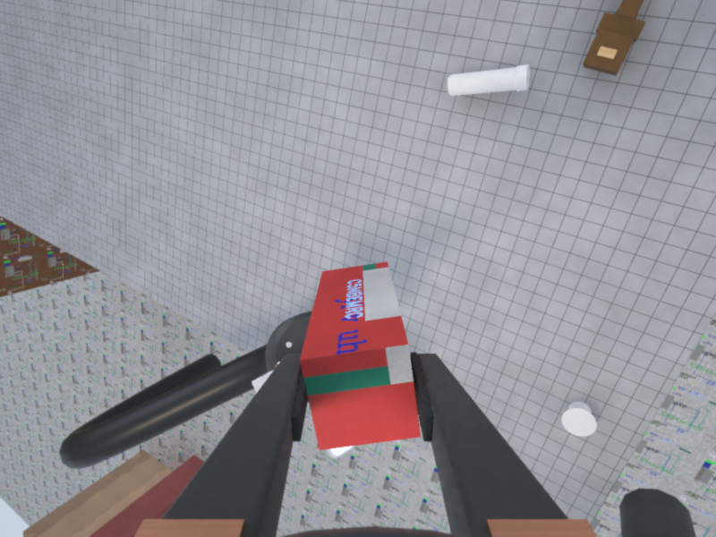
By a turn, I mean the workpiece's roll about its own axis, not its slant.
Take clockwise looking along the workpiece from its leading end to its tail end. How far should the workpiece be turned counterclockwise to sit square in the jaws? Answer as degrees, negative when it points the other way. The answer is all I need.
9
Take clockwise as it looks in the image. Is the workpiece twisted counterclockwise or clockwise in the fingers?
Counterclockwise
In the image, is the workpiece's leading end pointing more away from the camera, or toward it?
Away
